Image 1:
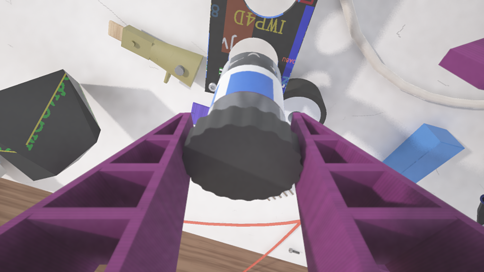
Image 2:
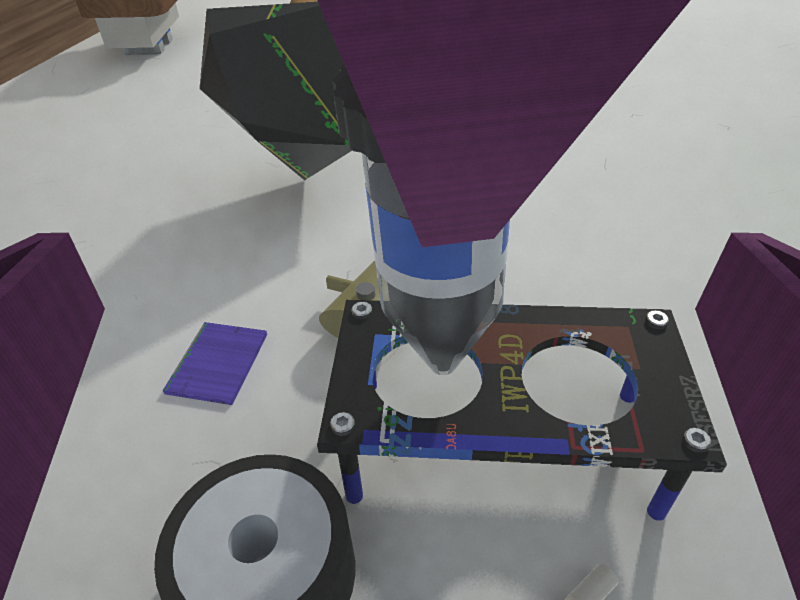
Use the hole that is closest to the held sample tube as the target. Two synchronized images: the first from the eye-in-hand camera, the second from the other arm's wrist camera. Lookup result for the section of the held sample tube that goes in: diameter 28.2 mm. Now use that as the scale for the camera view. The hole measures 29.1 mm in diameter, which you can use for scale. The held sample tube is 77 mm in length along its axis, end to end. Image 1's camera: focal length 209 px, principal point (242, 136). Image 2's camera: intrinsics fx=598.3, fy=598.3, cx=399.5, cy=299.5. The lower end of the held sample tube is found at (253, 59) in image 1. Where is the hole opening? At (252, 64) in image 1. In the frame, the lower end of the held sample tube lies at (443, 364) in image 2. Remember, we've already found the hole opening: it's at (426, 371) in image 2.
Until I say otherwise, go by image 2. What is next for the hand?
Tilt the held sample tube's back end 2° right, pivoting on its tip. Move the held sample tube 4.2 mm left. Then push it straight in.
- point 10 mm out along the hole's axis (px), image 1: (251, 71)
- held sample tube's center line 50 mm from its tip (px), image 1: (247, 113)
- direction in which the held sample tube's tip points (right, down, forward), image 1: [0.09, -0.69, 0.72]
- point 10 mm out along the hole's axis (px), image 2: (427, 346)
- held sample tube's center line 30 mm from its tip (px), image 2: (441, 279)
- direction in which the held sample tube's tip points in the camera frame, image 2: [0.07, 0.71, 0.70]
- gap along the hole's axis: 2.8 mm
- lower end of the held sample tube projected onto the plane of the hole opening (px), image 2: (442, 371)
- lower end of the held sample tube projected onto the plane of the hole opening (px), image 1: (253, 57)
